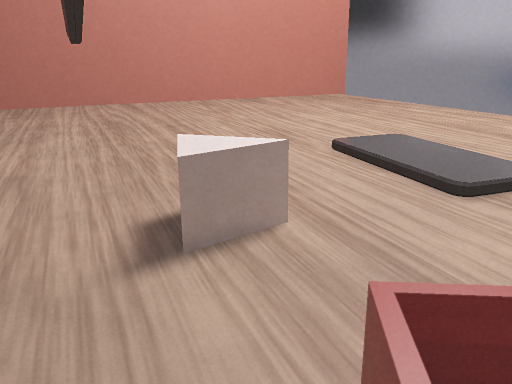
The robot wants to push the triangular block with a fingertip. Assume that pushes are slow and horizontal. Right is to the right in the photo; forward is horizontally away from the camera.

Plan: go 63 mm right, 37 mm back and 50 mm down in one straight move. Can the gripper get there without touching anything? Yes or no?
No
